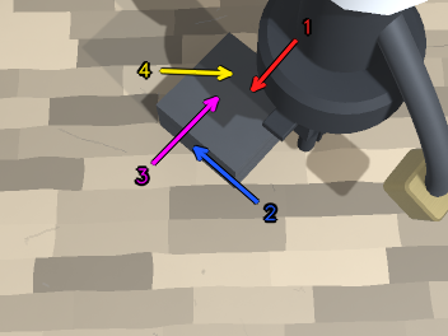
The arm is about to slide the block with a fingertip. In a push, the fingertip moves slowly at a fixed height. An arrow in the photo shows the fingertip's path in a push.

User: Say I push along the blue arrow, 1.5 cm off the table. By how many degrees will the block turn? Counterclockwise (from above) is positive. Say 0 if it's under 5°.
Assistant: -33
